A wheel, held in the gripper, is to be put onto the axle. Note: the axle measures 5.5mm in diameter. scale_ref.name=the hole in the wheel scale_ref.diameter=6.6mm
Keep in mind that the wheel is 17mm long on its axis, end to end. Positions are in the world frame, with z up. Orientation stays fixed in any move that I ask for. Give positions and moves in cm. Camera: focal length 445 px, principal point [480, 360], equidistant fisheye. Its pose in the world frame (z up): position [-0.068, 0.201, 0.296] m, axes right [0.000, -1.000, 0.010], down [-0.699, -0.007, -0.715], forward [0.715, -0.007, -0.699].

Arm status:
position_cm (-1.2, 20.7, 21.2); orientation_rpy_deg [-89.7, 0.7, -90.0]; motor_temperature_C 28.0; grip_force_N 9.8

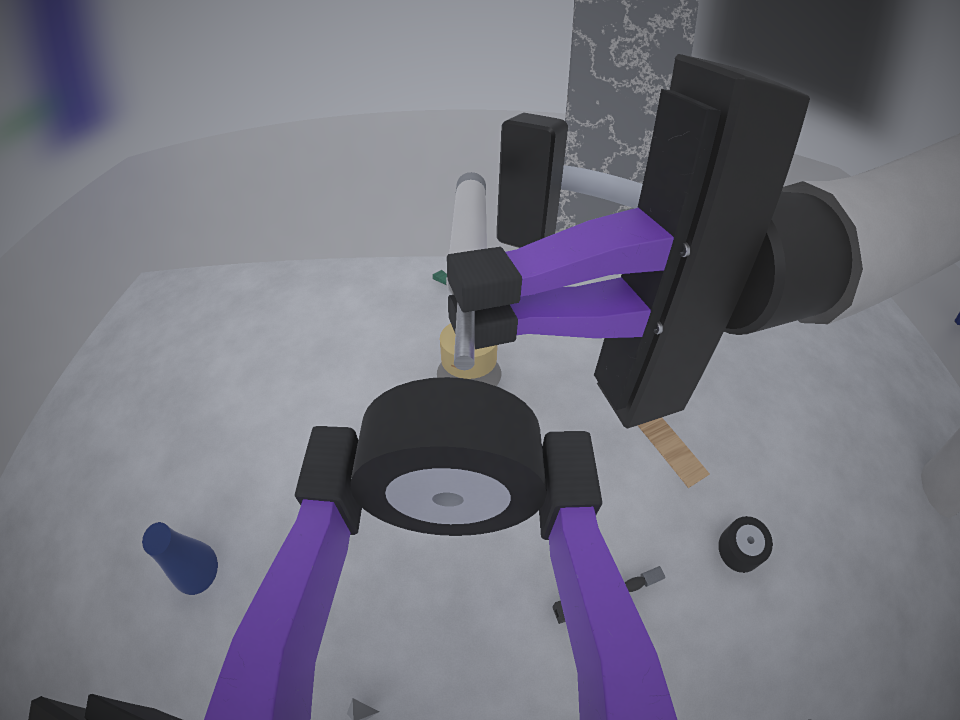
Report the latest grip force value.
9.8 N
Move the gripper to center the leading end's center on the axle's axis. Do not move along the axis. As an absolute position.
(-1.2, 20.4, 21.2)
